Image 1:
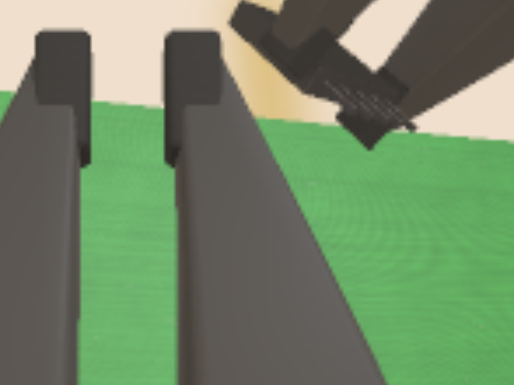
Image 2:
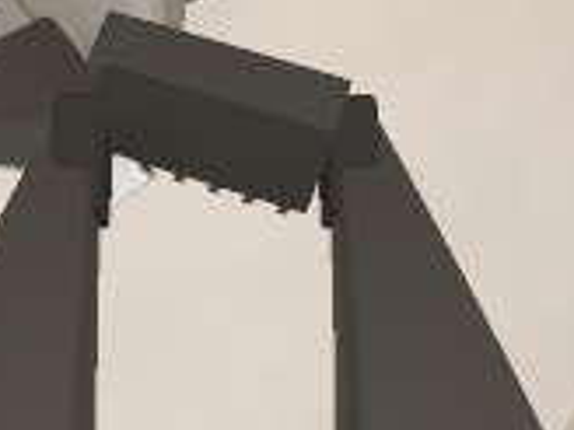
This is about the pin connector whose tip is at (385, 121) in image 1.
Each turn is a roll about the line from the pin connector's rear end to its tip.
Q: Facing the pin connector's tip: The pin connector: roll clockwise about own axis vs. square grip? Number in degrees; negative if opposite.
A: -18.4
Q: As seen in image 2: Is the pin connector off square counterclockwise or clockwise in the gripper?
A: Clockwise
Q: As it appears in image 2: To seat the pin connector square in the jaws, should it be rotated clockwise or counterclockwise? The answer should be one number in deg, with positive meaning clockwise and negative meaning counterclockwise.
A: -18.4
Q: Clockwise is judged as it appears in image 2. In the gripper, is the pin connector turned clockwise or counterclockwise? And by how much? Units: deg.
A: Clockwise, 18.4°
